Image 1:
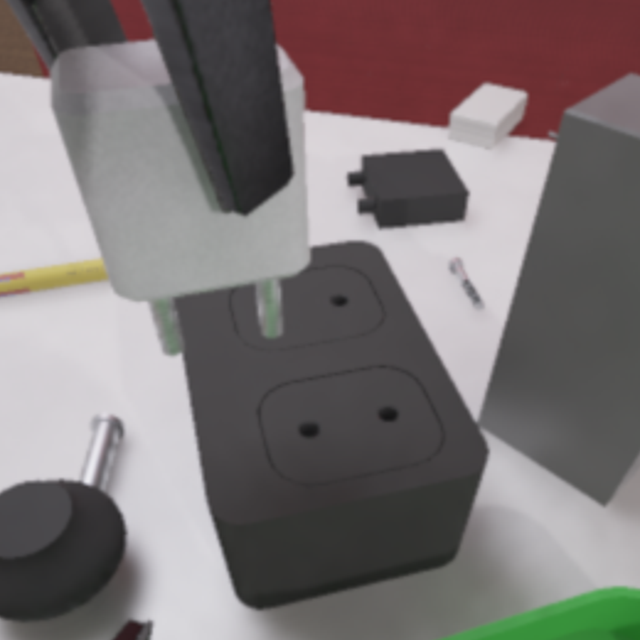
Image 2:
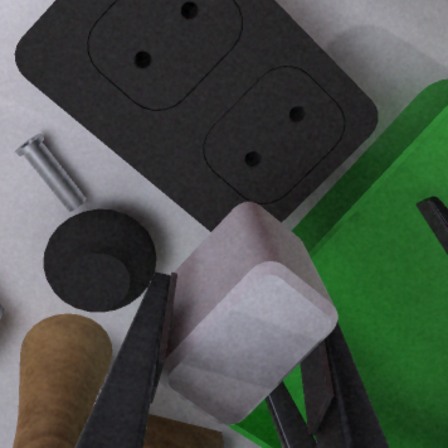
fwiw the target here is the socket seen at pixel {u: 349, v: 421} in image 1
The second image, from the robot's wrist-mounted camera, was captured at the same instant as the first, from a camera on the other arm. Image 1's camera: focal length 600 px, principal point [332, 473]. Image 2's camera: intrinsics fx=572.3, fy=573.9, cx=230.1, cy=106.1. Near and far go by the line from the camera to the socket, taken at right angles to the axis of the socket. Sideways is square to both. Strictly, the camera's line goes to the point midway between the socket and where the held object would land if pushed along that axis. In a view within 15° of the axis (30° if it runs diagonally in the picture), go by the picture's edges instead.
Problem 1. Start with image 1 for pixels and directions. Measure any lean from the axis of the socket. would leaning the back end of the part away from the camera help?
no
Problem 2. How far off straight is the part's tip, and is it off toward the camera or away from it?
2°, toward the camera
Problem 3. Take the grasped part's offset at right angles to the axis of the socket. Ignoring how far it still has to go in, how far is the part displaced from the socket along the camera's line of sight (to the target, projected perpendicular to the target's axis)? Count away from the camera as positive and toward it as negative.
-2 mm
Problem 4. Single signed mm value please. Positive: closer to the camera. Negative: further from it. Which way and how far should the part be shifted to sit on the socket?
-2
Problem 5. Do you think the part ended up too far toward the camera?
Yes
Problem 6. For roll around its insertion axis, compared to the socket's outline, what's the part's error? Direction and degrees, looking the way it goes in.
Counterclockwise 2°
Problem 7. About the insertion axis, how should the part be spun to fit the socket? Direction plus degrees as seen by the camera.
CW 2°
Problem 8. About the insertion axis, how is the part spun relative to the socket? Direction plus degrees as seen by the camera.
CCW 2°
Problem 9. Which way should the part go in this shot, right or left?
It should go right.
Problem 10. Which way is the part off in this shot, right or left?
It's off to the left.
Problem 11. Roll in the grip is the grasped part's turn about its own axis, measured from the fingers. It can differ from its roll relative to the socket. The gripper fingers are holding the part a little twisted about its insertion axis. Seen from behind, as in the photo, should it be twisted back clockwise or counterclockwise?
Counterclockwise
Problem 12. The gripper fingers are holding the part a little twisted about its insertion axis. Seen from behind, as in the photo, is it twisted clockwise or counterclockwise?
Clockwise
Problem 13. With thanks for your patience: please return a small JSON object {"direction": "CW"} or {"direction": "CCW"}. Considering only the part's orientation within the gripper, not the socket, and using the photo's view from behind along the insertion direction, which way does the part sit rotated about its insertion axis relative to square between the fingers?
{"direction": "CW"}
